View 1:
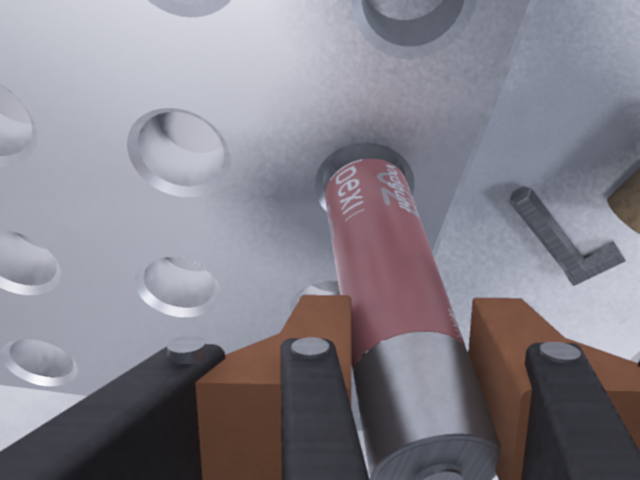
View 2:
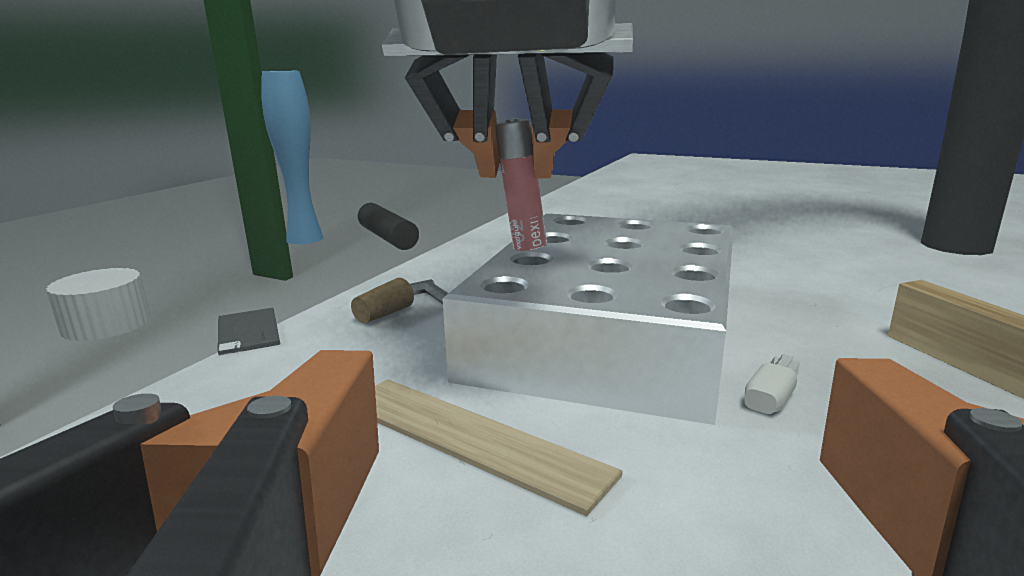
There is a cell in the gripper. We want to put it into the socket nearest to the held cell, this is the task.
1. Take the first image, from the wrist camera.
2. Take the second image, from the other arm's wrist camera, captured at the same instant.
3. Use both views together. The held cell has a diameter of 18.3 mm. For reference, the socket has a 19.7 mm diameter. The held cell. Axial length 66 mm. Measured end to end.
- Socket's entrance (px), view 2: [531, 258]
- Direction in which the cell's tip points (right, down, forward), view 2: [0.15, 0.93, 0.34]
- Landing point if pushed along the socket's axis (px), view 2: [530, 260]
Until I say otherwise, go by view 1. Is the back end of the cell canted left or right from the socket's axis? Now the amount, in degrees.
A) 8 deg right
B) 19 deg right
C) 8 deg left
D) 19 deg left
A
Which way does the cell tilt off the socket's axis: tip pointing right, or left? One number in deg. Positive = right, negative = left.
-8
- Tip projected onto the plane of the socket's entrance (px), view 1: [365, 173]
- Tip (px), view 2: [530, 246]
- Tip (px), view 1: [366, 193]
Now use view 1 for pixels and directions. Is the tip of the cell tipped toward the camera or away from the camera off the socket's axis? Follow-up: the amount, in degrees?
1 deg toward
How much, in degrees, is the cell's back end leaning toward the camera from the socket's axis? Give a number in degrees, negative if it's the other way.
-1
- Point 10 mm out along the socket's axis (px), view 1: [365, 212]
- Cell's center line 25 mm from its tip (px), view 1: [386, 270]
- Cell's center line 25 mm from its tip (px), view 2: [523, 200]
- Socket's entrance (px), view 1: [364, 186]
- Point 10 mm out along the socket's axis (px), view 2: [531, 240]
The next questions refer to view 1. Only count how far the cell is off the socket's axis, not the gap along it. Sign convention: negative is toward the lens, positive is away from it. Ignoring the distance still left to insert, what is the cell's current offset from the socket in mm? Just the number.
-3.6
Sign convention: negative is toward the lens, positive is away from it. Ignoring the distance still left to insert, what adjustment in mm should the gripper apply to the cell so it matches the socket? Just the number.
3.6
